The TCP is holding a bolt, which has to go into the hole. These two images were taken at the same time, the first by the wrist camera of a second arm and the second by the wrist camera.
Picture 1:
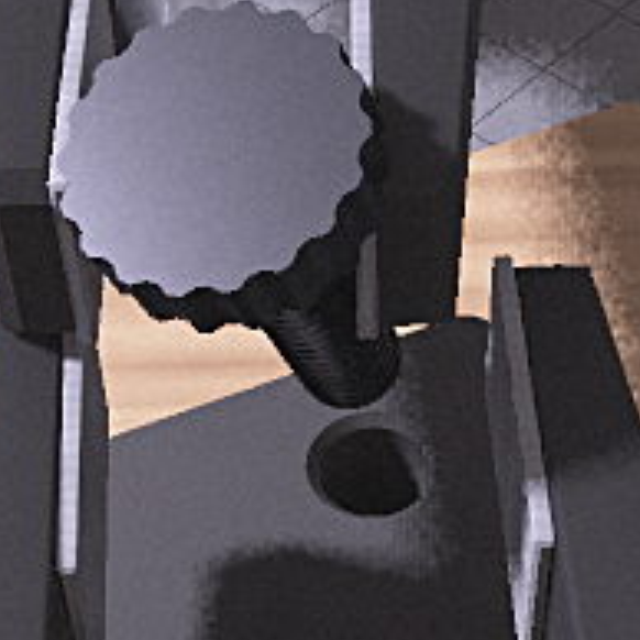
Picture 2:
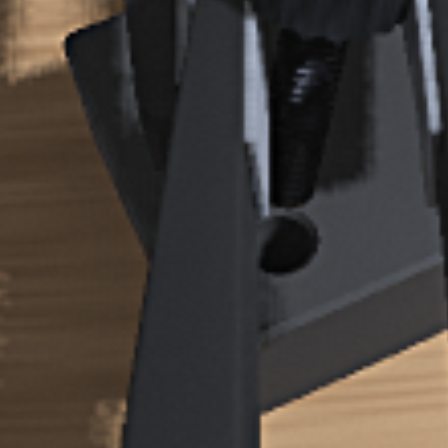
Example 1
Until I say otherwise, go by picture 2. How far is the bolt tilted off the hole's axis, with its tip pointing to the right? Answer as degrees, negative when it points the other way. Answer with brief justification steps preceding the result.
Tip at [282, 189]
20 mm back along its center line: [309, 54]
If it were straight, that would be at [269, 91]
The difference has a component of 46.3 px to the right
At about 9.04 px/mm, that's 46.3 / 9.04 = 5.1 mm
Its top leans asin(5.1 / 20) = 15° that way, so its tip points to the left
=> -15
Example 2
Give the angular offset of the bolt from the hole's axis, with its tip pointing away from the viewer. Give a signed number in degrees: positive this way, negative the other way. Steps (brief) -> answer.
Tip at [282, 189]
20 mm back along its center line: [309, 54]
If it were straight, that would be at [269, 91]
The difference has a component of 38.3 px away from the viewer
At about 7.14 px/mm, that's 38.3 / 7.14 = 5.4 mm
Its top leans asin(5.4 / 20) = 16° that way, so its tip points toward the viewer
=> -16
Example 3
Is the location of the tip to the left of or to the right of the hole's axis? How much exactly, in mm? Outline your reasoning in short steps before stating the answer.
Tip at [282, 189], hole at [278, 241]
Gap along the axis ≈ 12.5 mm
Pushed straight in, it lands at [289, 240]
Its miss has a component of 11.2 px to the right
Scale that way ≈ 7.67 px/mm
Offset = 11.2 / 7.67 = 1.5 mm
=> Right, 1.5 mm
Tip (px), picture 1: [352, 361]
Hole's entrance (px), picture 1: [374, 464]
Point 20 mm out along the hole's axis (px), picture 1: [370, 291]
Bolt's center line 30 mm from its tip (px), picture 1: [230, 174]
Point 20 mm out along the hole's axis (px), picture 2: [265, 156]
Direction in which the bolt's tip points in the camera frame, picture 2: [-0.18, 0.83, 0.54]
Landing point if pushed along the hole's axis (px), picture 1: [355, 465]
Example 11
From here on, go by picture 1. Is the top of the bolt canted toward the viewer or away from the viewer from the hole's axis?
Toward
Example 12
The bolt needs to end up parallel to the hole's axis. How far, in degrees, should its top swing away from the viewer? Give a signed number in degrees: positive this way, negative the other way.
17
